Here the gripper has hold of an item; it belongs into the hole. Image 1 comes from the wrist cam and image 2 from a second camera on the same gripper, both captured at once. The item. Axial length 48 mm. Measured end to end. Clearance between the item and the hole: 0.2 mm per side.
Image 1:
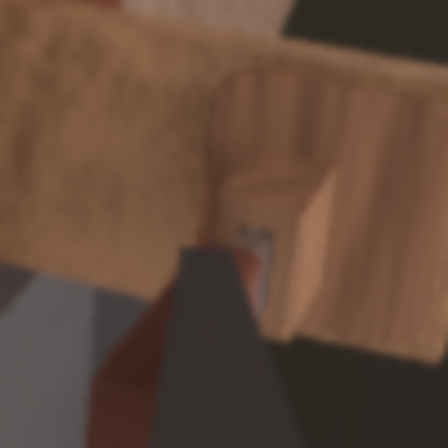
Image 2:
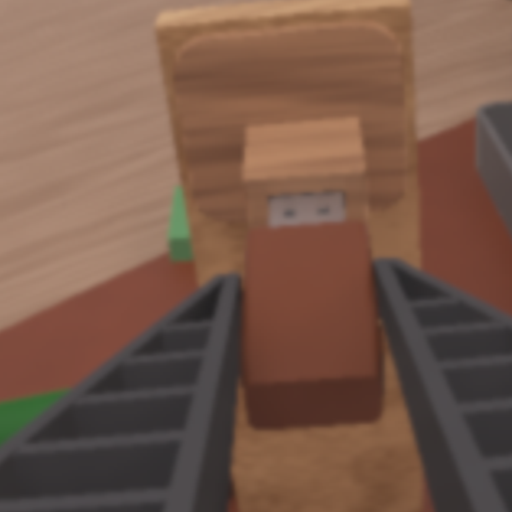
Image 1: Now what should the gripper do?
It's lined up and straight, so slide it straight in.
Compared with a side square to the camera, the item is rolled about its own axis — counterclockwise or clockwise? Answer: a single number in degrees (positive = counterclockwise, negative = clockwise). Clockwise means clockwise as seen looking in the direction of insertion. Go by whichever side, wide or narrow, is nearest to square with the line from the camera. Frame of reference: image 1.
+25
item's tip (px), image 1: (251, 271)
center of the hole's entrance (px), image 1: (251, 270)
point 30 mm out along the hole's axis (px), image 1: (179, 372)
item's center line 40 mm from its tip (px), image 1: (147, 415)
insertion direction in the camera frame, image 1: [0.31, -0.16, 0.94]
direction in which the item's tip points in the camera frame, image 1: [0.32, -0.16, 0.94]
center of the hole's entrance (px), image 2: (307, 206)
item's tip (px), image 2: (307, 206)
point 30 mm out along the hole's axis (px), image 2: (310, 314)
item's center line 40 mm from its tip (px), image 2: (312, 361)
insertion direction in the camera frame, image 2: [0.03, -0.63, 0.77]
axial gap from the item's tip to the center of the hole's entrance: 0.2 mm
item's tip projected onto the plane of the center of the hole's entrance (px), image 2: (307, 206)
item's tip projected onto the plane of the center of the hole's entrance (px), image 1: (251, 270)
